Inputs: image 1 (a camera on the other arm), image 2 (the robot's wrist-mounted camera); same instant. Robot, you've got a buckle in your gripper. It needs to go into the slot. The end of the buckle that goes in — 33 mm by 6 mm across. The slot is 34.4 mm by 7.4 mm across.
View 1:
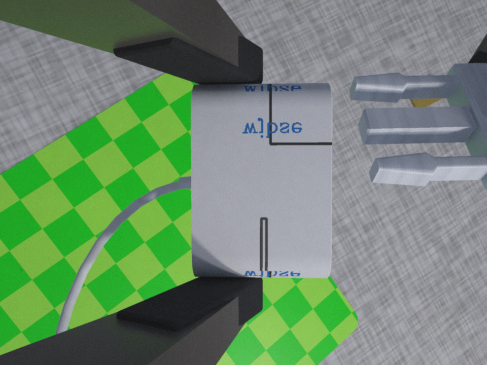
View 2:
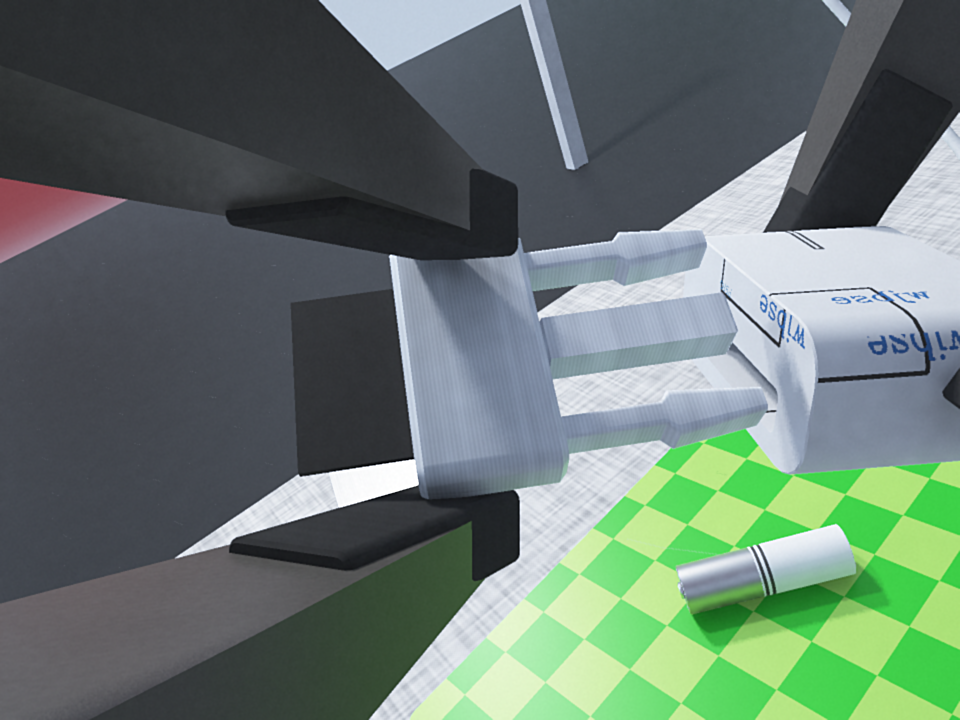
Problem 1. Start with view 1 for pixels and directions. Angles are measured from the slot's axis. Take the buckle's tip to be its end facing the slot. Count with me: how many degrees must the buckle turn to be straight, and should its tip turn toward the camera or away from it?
4 degrees, away from the camera.
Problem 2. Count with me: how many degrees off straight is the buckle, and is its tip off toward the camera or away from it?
4 degrees, toward the camera.
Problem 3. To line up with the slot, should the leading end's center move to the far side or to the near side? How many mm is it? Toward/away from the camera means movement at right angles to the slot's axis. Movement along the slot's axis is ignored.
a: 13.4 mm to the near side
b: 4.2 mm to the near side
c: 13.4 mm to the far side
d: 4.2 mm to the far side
c
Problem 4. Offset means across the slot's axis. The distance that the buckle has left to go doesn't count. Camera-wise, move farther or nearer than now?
Farther
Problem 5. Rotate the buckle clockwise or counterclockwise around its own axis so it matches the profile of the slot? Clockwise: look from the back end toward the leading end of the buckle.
counterclockwise
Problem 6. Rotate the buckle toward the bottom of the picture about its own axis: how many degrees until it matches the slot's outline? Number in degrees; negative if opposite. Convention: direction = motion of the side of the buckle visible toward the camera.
34
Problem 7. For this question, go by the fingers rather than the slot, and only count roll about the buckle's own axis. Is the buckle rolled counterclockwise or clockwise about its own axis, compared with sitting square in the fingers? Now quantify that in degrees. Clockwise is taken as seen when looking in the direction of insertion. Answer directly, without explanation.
31 deg counterclockwise
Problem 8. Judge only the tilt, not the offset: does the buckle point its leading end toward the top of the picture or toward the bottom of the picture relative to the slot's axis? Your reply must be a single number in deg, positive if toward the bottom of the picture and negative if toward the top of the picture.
1
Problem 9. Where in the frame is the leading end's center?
[362, 126]
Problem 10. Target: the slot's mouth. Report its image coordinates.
[322, 182]
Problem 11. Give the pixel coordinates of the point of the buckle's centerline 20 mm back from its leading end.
[442, 124]
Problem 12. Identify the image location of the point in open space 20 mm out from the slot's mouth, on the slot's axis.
[393, 182]
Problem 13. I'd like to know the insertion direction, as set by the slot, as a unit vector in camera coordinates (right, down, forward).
[-1.00, 0.00, 0.05]
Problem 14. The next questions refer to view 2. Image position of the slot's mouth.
[730, 363]
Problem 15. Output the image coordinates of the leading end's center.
[727, 323]
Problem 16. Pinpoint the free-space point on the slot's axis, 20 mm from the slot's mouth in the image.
[611, 371]
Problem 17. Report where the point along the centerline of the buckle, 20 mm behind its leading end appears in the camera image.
[587, 343]
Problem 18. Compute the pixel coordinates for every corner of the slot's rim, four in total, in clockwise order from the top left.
[697, 304], [779, 392], [772, 436], [693, 341]
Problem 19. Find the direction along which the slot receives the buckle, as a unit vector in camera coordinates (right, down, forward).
[1.00, -0.07, 0.07]
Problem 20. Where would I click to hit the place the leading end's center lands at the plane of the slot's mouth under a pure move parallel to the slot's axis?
[780, 319]
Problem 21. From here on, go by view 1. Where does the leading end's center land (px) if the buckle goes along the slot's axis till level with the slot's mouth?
[331, 126]
